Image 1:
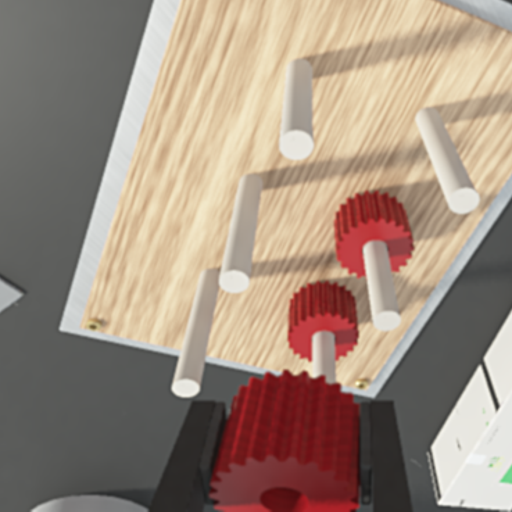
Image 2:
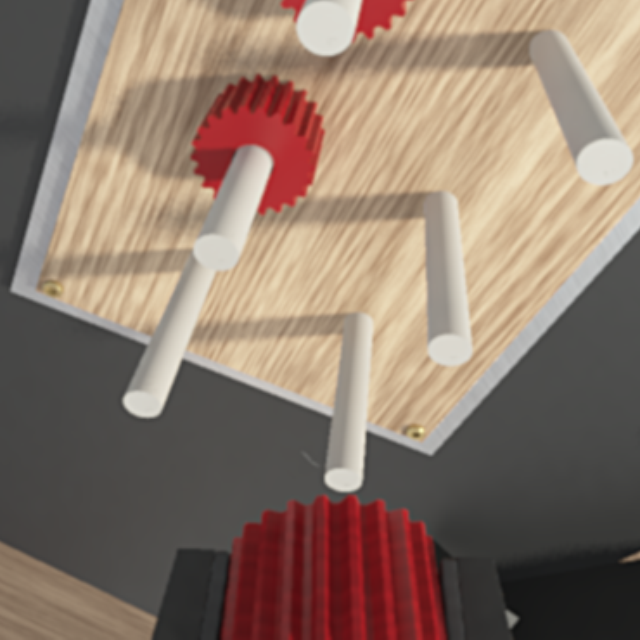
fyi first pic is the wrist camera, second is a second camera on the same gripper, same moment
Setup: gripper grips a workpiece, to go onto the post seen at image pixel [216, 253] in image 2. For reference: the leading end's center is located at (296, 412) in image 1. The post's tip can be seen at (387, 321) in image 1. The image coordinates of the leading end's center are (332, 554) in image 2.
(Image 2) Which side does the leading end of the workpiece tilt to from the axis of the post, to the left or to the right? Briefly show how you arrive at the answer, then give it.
Leading end at (332, 554)
10 mm back along its center line: (333, 635)
If it were straight, that would be at (324, 634)
The difference has a component of 9.1 px to the right
At about 7.47 px/mm, that's 9.1 / 7.47 = 1.2 mm
Its rear end leans asin(1.2 / 10) = 7° that way, so its leading end points to the left
Answer: Left

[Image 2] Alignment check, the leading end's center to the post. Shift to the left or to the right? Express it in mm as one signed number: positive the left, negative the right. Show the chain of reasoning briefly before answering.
Leading end at (332, 554), post at (216, 253)
Gap along the axis ≈ 40.3 mm
Pushed straight on, it lands at (354, 341)
Its miss has a component of 154.5 px to the right
Scale that way ≈ 5.12 px/mm
Offset = 154.5 / 5.12 = 30.2 mm
Answer: +30.2

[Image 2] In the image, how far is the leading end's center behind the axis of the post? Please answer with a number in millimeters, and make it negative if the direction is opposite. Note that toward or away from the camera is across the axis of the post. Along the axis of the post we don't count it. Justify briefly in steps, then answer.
Image 2: leading end at (332, 554), post at (216, 253)
Image 1: leading end at (296, 412), post at (387, 321)
Let g be the gap along the axis, d the offset away from image 2's camera, and s the offset to the right in image 2
s ≈ 30.2 mm
In image 2 it looks 34.4 mm out along the axis: 0.69 g + 0.72 d - 0.13 s = 34.4
In image 1 it looks 15.7 mm out along the axis: 0.77 g - 0.6 d - 0.21 s = 15.7
Solving: g = 40.1 mm, d = 14.8 mm
Answer: +14.8
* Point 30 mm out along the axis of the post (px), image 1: (402, 414)
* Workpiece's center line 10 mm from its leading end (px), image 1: (290, 459)
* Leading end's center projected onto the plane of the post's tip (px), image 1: (299, 278)
